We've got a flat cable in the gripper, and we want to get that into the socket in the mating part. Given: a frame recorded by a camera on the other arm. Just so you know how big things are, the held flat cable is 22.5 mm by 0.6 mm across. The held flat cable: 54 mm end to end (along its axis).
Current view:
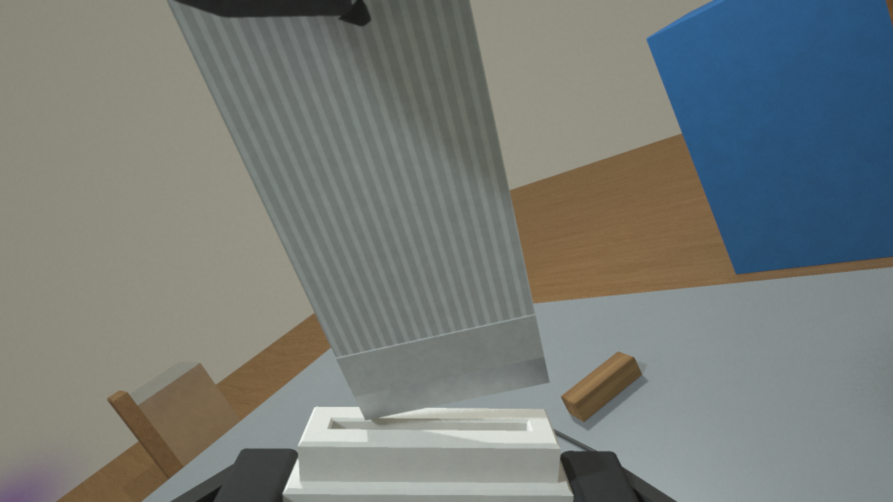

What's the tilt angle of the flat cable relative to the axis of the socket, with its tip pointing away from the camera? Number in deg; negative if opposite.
14.5
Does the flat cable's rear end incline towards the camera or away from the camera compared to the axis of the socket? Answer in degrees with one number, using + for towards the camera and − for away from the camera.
14.5
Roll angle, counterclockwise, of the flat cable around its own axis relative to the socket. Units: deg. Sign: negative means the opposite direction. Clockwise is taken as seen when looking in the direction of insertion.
-1.4
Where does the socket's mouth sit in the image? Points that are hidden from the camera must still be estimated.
[430, 424]
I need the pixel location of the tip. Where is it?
[455, 400]
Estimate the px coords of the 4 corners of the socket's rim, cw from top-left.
[333, 418], [527, 420], [529, 429], [330, 427]
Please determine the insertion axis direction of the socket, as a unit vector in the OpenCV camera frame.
[-0.02, 0.97, 0.25]
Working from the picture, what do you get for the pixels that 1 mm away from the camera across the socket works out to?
4.9
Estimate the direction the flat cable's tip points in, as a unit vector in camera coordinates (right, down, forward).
[0.25, 0.85, 0.47]
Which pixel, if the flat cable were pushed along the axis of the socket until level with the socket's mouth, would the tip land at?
[454, 424]
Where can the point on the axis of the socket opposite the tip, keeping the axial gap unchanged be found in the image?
[431, 400]
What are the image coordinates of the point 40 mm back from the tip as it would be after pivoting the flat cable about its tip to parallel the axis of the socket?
[467, 37]
